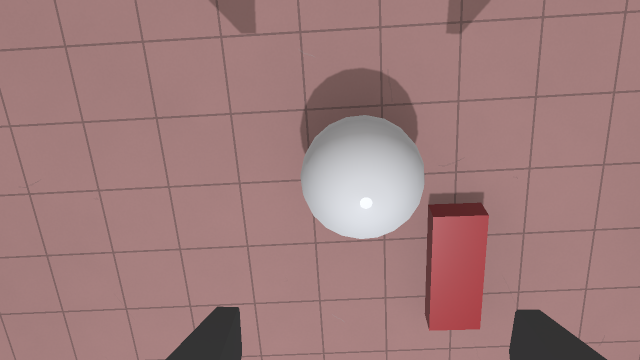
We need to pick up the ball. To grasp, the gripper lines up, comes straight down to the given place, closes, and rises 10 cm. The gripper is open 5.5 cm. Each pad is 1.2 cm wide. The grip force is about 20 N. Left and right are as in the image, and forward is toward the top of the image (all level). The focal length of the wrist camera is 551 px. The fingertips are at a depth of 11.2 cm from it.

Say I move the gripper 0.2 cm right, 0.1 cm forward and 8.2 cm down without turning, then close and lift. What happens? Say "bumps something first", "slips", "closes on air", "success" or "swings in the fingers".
success

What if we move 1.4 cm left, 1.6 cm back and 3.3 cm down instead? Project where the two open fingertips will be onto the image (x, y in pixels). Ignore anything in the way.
(209, 301) and (412, 302)

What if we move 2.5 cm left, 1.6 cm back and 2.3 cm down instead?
(157, 323) and (374, 325)
